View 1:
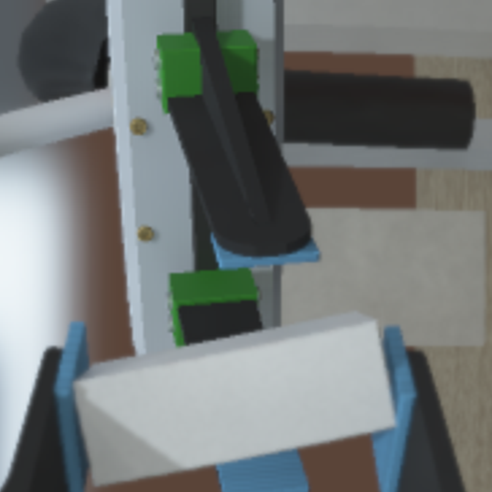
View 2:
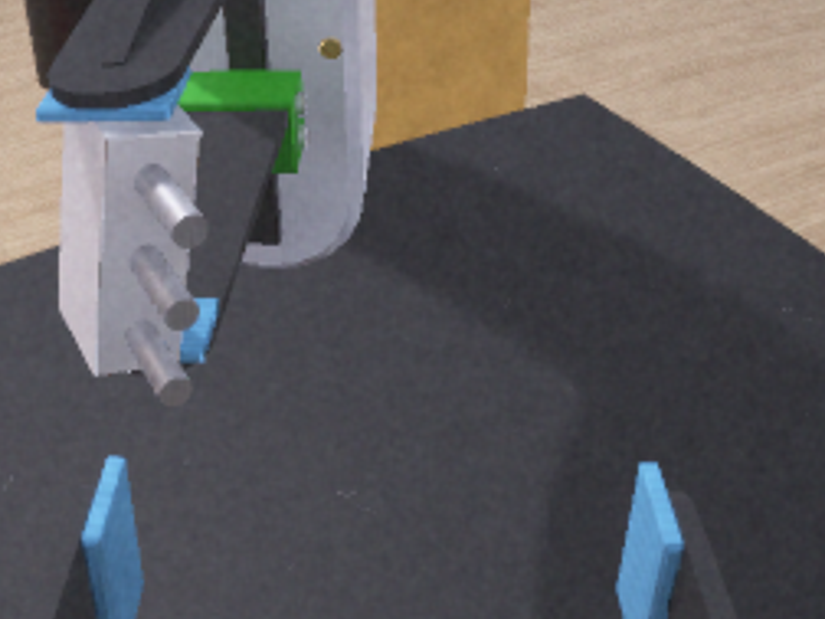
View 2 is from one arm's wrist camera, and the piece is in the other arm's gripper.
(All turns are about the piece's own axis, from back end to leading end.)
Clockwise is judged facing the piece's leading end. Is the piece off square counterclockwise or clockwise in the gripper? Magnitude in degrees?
Clockwise, 12.1°

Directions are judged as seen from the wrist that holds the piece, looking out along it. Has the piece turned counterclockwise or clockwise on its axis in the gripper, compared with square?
Counterclockwise

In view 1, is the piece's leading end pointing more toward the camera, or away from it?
Away

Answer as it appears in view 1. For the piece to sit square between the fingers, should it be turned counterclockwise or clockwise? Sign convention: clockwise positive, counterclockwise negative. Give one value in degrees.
12.1
